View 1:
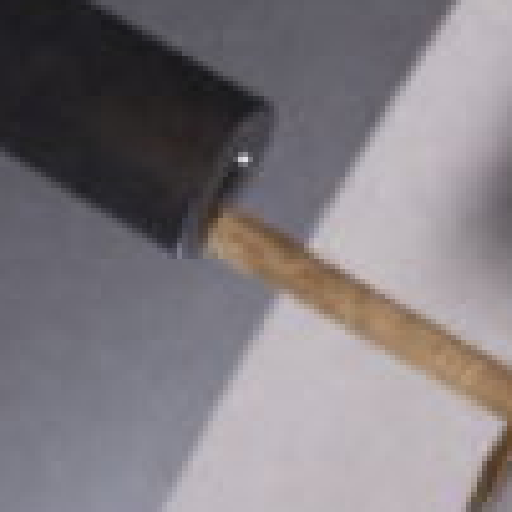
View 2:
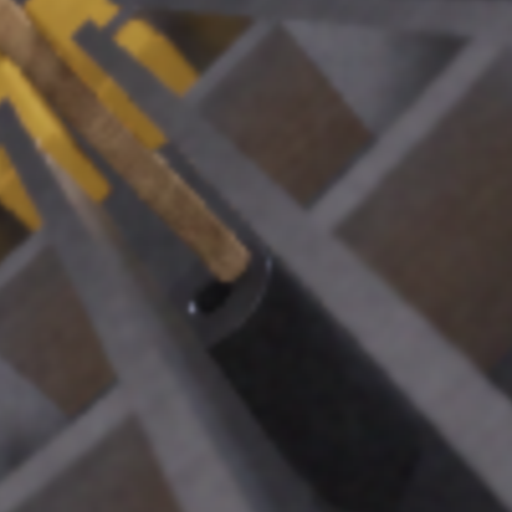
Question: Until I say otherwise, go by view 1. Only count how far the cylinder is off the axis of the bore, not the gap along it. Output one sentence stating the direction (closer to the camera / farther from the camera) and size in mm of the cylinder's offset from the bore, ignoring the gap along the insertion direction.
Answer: The cylinder is 2.1 mm farther from the camera.
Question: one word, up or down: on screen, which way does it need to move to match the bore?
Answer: up
